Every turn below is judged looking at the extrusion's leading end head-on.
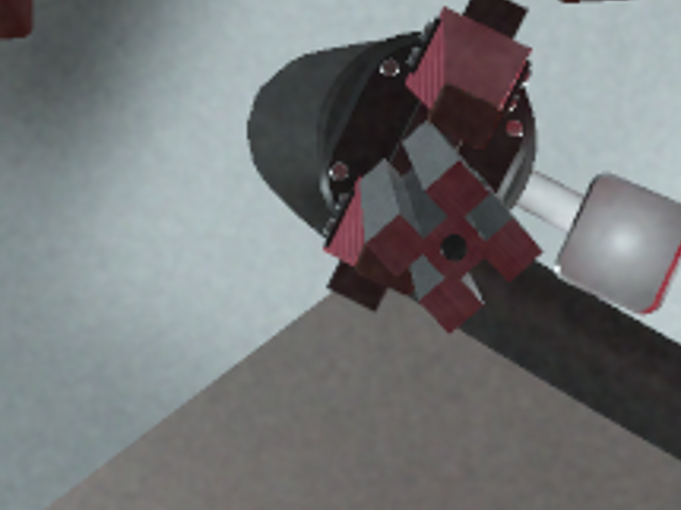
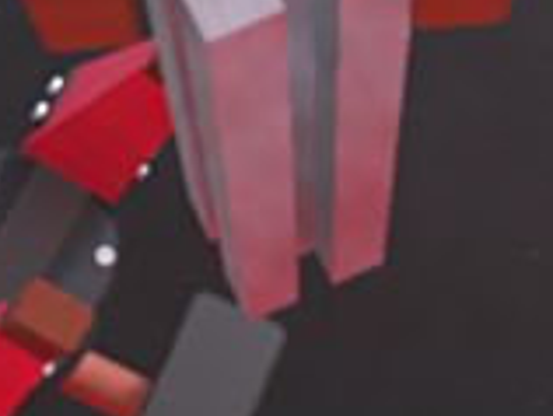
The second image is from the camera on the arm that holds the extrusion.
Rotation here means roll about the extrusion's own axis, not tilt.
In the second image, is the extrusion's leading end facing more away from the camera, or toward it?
away
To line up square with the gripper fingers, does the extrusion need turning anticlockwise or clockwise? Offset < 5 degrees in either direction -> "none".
anticlockwise
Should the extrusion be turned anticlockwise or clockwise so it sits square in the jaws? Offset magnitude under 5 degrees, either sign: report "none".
anticlockwise
